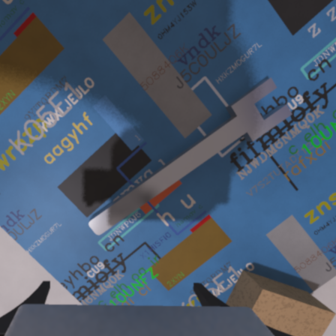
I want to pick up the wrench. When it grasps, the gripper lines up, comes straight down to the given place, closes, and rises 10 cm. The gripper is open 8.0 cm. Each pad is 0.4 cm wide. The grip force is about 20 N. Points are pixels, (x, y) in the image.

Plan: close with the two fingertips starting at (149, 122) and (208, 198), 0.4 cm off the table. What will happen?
It's held firmly, and lifts cleanly.
